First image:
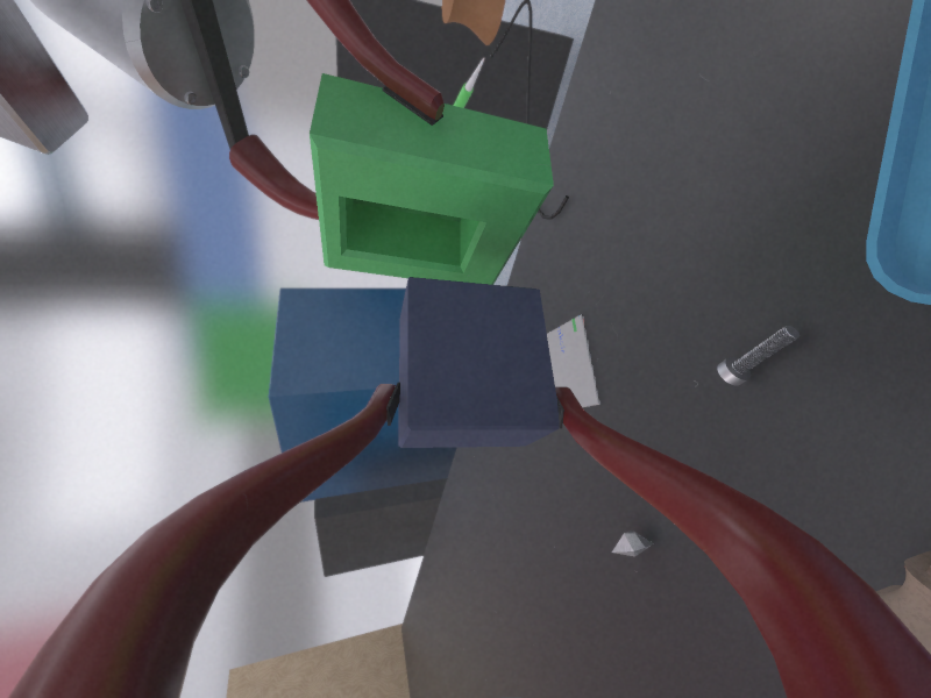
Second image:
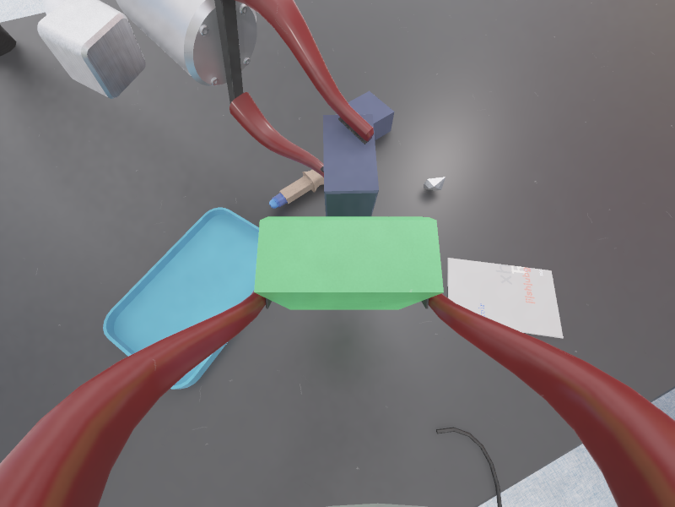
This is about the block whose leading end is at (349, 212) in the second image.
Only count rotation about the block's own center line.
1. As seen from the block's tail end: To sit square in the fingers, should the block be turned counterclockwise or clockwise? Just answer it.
counterclockwise

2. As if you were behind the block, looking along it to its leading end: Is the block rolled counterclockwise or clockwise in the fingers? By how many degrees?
clockwise, 14°

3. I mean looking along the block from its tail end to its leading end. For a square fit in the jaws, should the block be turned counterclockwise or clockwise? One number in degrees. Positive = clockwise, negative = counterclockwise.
-14

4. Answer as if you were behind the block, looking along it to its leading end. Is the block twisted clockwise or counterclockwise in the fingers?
clockwise
